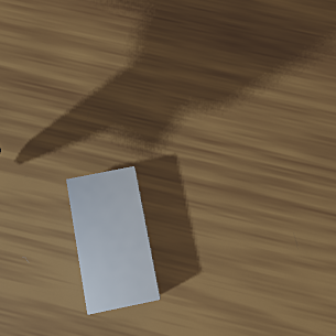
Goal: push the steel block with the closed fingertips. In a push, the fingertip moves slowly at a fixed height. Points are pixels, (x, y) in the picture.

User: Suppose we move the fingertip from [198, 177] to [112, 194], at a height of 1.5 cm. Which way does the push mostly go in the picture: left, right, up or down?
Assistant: left

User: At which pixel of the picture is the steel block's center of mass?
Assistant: [114, 239]

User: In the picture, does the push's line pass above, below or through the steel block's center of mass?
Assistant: Above it

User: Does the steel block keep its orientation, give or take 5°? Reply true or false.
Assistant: false
